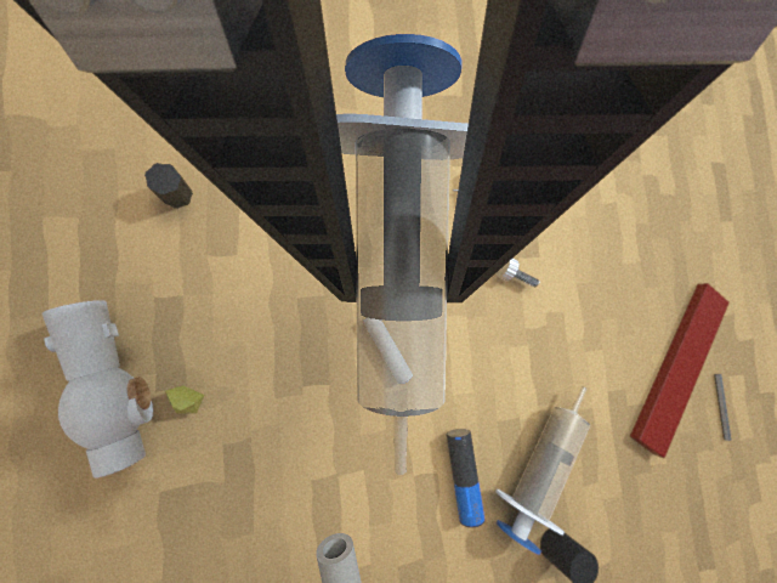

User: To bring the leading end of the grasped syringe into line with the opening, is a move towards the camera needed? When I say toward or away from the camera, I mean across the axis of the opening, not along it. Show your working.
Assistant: Tip at [400, 471], opening at [334, 548]
Gap along the axis ≈ 9.7 mm
Pushed straight in, it lands at [406, 506]
Its miss has a component of 19.9 px away from the camera
Scale that way ≈ 3.05 px/mm
Offset = 19.9 / 3.05 = 6.5 mm
Final answer: yes

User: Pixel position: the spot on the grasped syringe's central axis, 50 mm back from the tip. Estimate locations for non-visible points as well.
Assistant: [401, 273]

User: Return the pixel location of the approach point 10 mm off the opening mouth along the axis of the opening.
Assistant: [326, 509]

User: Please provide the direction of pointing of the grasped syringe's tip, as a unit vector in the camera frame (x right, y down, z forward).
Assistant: [0.00, 0.99, 0.11]

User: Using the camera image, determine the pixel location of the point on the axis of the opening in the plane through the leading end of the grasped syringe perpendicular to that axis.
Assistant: [326, 510]
